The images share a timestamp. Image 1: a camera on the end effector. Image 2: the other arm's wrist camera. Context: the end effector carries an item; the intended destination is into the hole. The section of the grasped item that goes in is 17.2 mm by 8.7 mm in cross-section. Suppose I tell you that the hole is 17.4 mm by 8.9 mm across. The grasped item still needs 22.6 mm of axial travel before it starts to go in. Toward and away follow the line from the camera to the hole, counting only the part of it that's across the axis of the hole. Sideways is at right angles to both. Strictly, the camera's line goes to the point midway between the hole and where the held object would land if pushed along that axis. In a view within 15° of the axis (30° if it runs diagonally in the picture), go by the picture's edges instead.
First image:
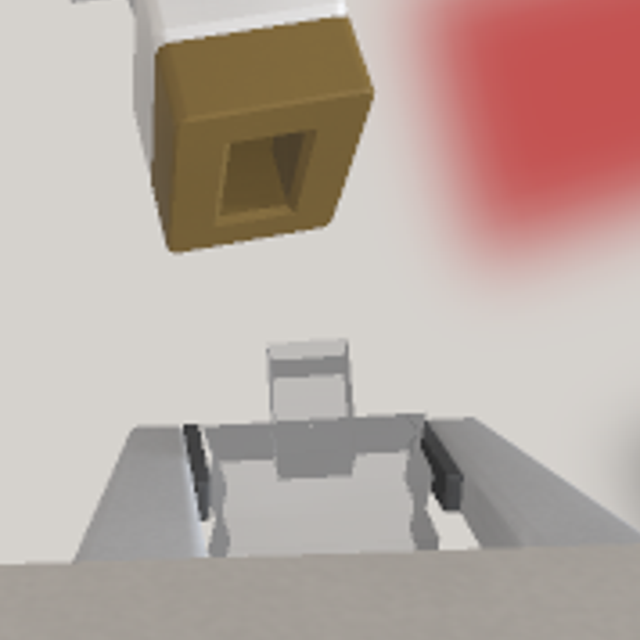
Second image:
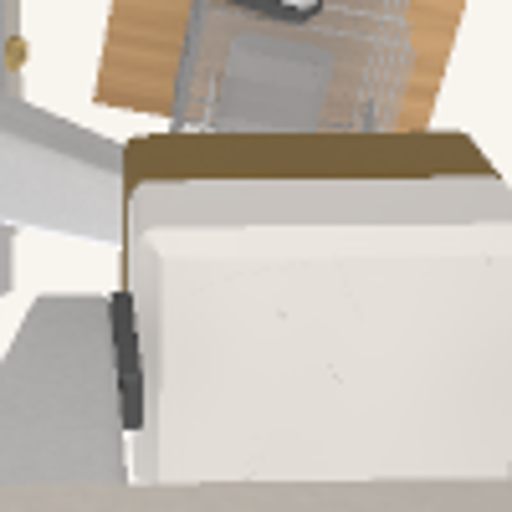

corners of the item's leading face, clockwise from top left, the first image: [268, 343], [345, 338], [341, 374], [273, 378]
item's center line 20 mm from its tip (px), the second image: [284, 80]
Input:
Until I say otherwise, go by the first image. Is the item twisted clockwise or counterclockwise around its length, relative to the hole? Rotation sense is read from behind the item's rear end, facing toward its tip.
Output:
counterclockwise
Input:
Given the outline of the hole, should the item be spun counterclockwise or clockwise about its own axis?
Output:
clockwise
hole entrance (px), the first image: [262, 181]
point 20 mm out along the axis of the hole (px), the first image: [304, 330]
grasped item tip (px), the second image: [286, 165]
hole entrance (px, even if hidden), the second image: [293, 250]
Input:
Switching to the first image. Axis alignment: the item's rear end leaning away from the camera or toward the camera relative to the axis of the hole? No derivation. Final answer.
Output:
away
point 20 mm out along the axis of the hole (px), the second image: [264, 174]
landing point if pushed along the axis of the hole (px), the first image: [260, 192]
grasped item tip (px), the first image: [307, 359]
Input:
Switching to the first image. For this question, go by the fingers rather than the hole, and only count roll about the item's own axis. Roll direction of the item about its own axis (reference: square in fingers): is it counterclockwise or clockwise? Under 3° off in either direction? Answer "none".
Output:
counterclockwise
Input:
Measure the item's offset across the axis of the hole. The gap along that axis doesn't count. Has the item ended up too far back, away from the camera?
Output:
Yes
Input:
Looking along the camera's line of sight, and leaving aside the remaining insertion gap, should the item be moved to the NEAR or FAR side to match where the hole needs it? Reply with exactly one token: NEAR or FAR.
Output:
NEAR
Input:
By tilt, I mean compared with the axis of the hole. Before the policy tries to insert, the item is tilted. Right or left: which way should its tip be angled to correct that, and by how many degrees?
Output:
Left, 11 degrees
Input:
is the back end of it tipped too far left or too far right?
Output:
left
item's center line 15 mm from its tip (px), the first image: [316, 490]
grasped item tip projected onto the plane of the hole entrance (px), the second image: [322, 250]
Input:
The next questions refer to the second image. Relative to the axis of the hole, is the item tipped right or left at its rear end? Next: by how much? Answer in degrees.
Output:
10° right
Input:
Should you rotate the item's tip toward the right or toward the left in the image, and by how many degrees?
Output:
Toward the right, 10°
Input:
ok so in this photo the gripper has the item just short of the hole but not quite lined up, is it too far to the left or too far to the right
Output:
too far to the right
